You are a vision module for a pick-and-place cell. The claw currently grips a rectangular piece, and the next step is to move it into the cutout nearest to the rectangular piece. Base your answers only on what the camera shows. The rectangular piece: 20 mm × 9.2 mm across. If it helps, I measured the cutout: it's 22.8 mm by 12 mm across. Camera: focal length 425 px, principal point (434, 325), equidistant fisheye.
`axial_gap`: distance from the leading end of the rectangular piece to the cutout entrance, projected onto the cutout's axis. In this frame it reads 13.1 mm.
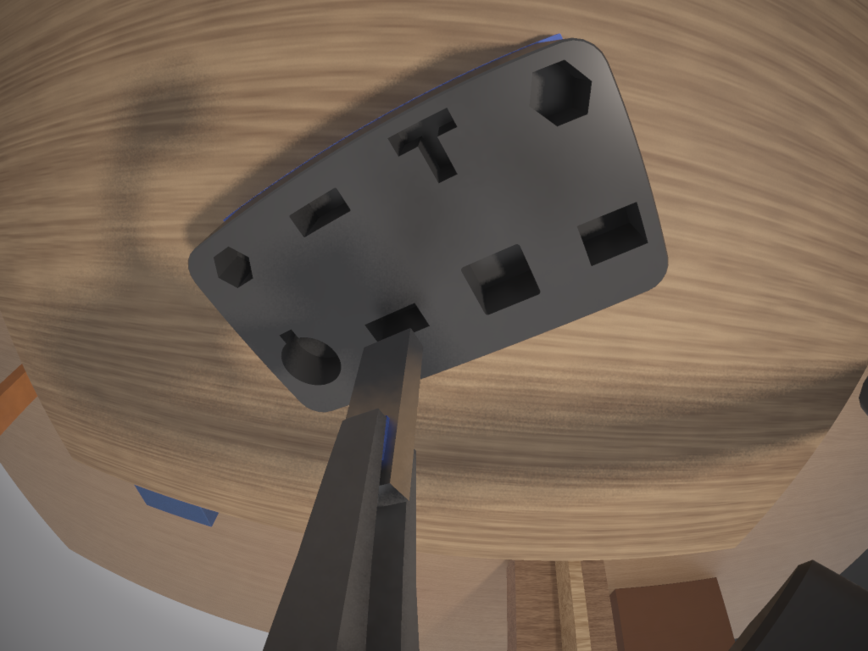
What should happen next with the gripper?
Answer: It's lined up and straight, so push it straight in.

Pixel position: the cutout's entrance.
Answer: (396, 325)

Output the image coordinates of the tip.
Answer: (393, 346)

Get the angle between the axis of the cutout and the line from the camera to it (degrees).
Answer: 36°

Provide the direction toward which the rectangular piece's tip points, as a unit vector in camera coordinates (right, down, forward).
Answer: [0.04, -0.58, 0.81]

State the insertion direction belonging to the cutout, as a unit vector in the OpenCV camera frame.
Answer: [0.04, -0.58, 0.81]

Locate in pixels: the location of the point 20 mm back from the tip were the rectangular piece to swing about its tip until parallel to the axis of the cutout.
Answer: (386, 384)

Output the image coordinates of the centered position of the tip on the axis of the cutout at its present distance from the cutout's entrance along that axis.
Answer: (393, 346)

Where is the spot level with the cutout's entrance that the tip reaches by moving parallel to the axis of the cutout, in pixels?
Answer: (397, 326)
